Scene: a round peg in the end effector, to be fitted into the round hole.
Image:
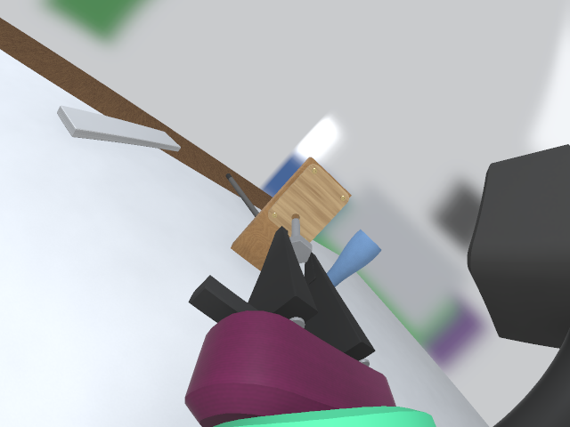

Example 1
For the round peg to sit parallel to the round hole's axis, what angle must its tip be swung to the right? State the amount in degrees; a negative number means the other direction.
-10
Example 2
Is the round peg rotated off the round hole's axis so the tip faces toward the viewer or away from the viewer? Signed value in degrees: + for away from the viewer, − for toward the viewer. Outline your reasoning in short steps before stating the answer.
Tip at (295, 221)
30 mm back along its center line: (295, 245)
If it were straight, that would be at (300, 234)
The difference has a component of 8.6 px away from the viewer
At about 1.41 px/mm, that's 8.6 / 1.41 = 6.1 mm
Its tail end leans asin(6.1 / 30) = 12° that way, so its tip points toward the viewer
So: -12
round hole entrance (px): (295, 217)
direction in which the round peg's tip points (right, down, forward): [0.04, -0.49, 0.87]
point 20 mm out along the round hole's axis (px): (298, 225)
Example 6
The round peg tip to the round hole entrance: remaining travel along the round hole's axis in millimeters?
Can't tell exactly at this size: probably 7 to 27 mm. A closer look would help.
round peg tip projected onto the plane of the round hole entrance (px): (294, 218)
